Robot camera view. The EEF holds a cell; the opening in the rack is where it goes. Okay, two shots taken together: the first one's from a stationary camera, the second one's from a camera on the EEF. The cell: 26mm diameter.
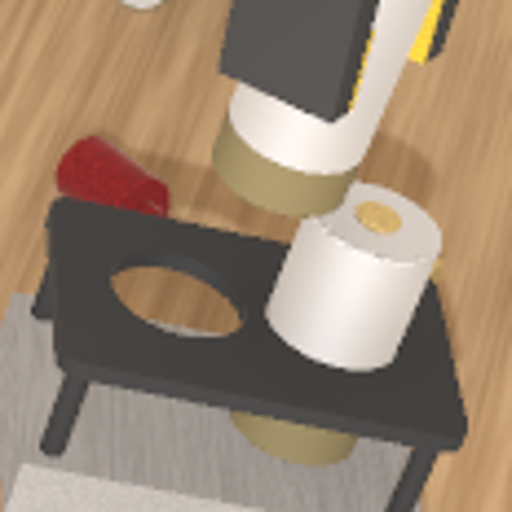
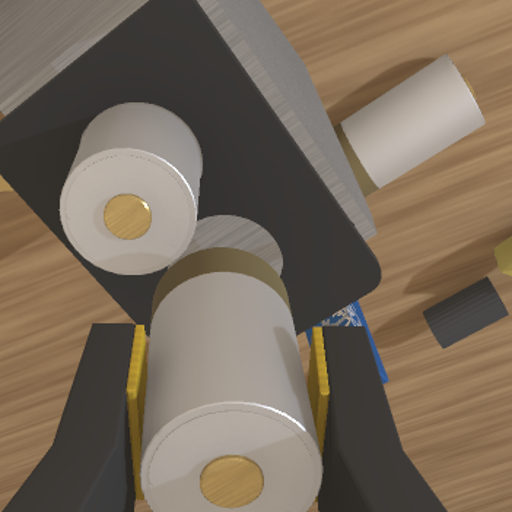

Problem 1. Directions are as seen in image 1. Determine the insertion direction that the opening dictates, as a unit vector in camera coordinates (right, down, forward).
[-0.25, 0.76, 0.60]
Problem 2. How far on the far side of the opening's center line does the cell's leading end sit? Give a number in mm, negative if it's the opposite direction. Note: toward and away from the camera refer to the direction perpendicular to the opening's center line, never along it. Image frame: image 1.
-3
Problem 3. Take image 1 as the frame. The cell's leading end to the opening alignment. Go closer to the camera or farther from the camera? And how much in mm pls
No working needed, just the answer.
Farther, 3 mm
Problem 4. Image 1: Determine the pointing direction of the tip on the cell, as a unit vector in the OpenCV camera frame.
[-0.26, 0.72, 0.65]
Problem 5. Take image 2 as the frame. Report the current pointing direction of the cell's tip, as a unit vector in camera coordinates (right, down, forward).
[-0.03, -0.53, 0.85]
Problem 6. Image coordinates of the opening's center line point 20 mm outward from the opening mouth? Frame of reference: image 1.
(211, 209)
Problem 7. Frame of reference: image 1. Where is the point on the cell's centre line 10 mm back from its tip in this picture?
(296, 131)
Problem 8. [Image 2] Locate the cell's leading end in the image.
(220, 309)
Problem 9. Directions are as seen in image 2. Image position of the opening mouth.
(224, 269)
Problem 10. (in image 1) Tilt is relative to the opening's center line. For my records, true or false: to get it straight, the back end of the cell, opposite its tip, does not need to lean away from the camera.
False
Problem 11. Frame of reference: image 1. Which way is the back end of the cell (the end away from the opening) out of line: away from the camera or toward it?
Toward it
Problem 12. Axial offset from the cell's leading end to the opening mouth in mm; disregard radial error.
34 mm
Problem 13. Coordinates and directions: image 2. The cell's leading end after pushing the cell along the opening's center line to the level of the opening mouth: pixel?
(222, 231)
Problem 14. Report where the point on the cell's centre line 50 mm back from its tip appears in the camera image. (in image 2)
(231, 478)
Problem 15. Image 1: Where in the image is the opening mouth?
(179, 293)
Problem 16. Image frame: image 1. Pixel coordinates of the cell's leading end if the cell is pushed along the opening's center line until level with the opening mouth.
(221, 318)
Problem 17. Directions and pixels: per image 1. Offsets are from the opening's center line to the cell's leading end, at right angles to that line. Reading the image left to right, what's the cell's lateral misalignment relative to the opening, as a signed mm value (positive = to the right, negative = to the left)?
+9 mm
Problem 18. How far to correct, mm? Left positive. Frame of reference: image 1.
9 mm
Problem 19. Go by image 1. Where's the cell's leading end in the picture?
(278, 174)
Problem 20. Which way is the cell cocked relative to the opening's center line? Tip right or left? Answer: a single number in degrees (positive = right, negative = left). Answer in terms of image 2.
-2
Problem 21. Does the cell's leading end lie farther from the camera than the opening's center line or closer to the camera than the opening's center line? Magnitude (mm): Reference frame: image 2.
Closer, 9 mm
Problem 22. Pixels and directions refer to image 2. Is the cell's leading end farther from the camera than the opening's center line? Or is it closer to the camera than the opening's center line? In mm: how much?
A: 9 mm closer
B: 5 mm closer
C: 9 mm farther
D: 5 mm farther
A
